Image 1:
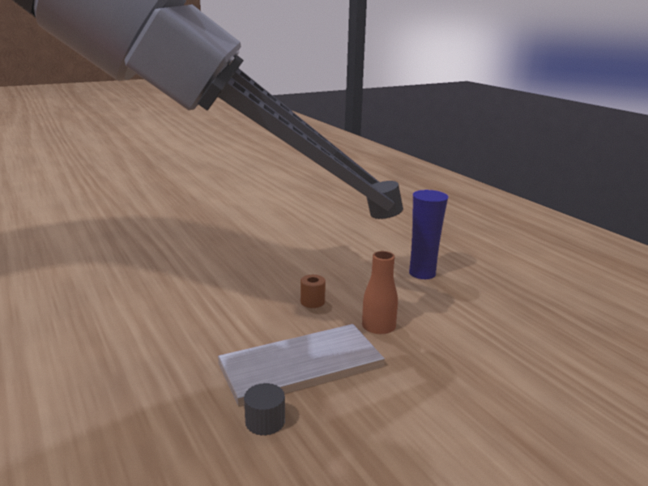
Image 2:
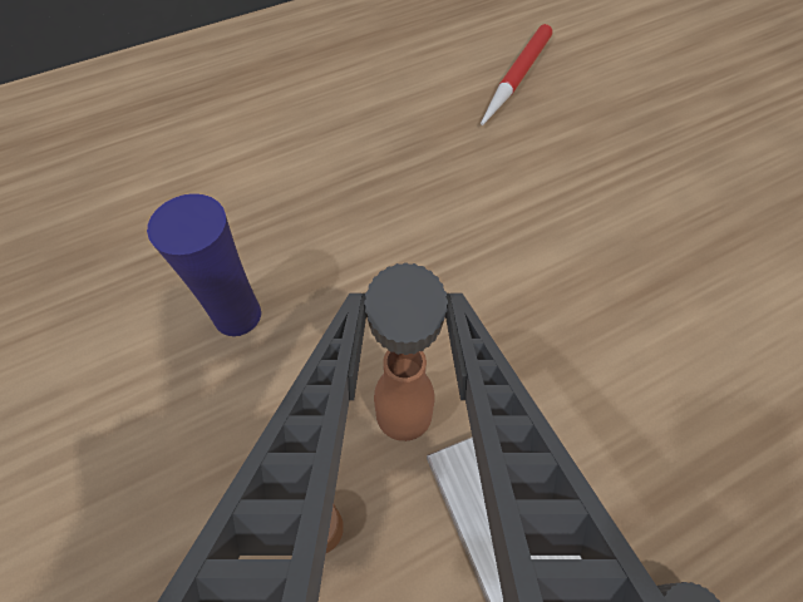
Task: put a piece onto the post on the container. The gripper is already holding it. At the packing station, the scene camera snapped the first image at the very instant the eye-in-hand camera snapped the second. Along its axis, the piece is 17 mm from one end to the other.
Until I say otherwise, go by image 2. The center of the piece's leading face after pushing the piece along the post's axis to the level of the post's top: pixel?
[405, 361]
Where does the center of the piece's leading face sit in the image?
[405, 318]
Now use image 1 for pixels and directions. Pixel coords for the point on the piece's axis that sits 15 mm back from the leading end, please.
[382, 190]
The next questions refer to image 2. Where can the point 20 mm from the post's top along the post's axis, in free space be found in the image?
[405, 335]
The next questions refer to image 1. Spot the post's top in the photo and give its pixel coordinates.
[383, 255]
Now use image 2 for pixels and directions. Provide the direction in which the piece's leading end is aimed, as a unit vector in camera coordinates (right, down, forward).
[0.00, 0.27, 0.96]
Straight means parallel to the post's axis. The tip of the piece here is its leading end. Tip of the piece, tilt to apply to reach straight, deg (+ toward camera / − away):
15°
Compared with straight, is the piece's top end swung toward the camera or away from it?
The top end is swung toward the camera.
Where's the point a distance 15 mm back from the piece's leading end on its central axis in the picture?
[406, 304]
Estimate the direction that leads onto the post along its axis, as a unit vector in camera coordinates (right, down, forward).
[0.00, 0.51, 0.86]
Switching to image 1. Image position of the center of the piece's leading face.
[386, 212]
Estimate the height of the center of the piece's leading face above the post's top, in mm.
31.1 mm
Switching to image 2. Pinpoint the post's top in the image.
[404, 361]
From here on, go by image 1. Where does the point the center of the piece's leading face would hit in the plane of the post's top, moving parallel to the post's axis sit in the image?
[383, 255]
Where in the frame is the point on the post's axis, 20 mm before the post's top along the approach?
[385, 227]
